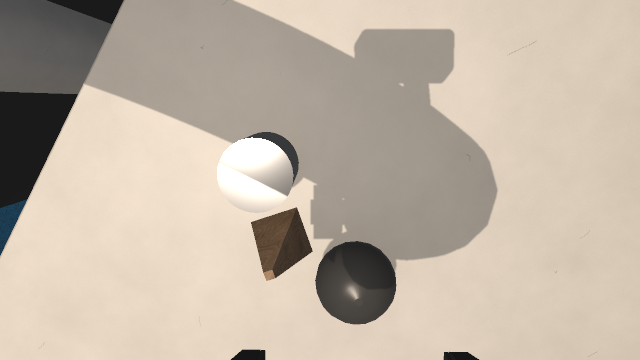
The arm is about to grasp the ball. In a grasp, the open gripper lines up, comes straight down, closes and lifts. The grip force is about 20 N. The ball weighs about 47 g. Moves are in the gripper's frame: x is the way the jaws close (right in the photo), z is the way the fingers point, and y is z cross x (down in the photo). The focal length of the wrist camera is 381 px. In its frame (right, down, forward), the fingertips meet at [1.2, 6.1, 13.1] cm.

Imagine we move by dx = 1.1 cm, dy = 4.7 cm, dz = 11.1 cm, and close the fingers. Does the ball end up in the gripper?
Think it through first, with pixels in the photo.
Open fingertips: [310, 310] and [403, 311]
Their height above the table: 3.4 cm
Way in: clear.
The fingers overlap it by 1.5 cm from their tips.
They meet a corner or a slope.
That's too steep for friction to hold.
Answer: No.
